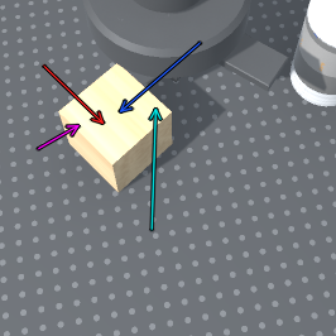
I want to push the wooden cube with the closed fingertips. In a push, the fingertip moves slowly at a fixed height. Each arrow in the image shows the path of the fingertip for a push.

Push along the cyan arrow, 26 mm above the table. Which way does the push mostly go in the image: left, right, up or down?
up

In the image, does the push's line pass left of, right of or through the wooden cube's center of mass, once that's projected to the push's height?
Right of it

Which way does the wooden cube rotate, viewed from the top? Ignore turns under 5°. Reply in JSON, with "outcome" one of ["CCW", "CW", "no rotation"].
{"outcome": "CCW"}
